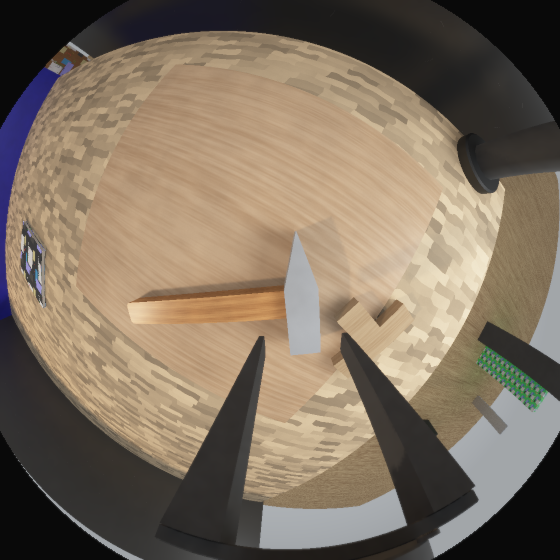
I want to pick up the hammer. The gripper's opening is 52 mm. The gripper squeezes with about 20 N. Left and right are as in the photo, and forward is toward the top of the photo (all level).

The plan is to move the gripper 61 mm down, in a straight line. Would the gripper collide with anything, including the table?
Yes.

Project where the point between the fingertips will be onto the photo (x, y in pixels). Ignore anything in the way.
(298, 311)

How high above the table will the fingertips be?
9 mm

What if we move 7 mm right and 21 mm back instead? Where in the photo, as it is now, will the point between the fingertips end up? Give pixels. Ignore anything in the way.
(311, 367)

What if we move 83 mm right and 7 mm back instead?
(406, 344)
